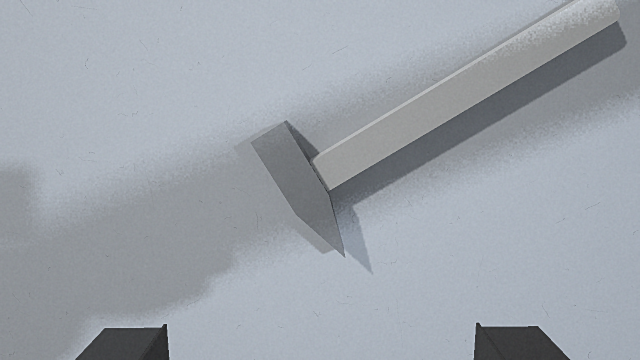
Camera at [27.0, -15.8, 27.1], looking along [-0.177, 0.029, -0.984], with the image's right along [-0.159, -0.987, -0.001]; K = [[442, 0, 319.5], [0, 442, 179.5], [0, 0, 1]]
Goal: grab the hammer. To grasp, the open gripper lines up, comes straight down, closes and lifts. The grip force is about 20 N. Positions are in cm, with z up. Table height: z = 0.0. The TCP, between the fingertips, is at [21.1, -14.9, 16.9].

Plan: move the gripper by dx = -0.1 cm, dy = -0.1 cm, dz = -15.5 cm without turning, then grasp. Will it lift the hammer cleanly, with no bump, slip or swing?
Yes.

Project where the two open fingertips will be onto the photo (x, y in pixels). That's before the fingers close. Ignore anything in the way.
[257, 202] and [386, 201]

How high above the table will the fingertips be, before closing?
1.4 cm

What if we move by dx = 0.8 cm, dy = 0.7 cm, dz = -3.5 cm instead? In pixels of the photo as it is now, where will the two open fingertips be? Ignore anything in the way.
[179, 264] and [414, 263]
